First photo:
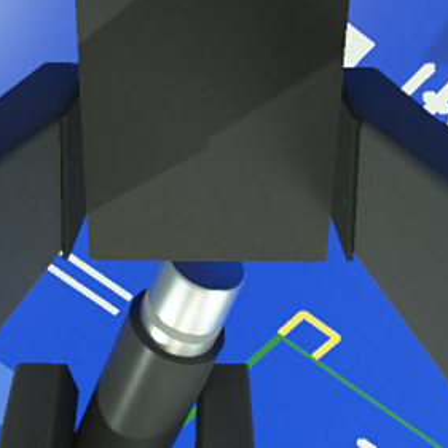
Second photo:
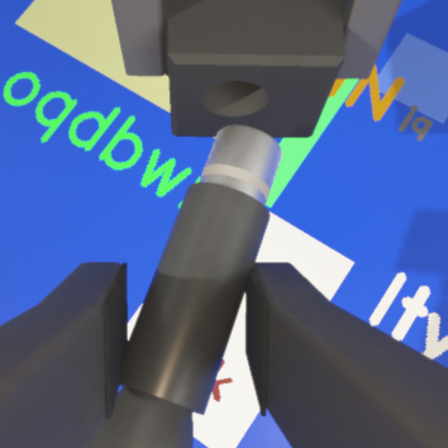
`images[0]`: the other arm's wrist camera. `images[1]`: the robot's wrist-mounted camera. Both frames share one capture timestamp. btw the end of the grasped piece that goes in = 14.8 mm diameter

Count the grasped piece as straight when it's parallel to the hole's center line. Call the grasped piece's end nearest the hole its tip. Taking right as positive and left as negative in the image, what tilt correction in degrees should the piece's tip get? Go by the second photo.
-20°
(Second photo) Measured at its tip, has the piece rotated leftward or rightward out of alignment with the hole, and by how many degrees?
Rightward, 20°
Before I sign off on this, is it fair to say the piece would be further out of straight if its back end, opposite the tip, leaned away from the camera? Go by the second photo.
No
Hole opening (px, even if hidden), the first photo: (188, 208)
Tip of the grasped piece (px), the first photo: (206, 260)
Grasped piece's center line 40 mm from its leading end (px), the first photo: (133, 417)
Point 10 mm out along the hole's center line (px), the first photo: (188, 256)
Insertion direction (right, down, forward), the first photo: [0.03, -0.92, -0.38]
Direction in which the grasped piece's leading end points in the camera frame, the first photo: [0.37, -0.86, -0.35]
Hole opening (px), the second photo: (234, 99)
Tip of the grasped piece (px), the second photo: (250, 143)
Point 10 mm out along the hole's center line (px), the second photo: (235, 140)
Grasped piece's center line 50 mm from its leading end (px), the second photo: (170, 365)
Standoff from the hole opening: 11 mm
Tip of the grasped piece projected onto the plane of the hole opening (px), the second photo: (248, 99)
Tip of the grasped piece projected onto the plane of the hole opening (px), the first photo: (207, 209)
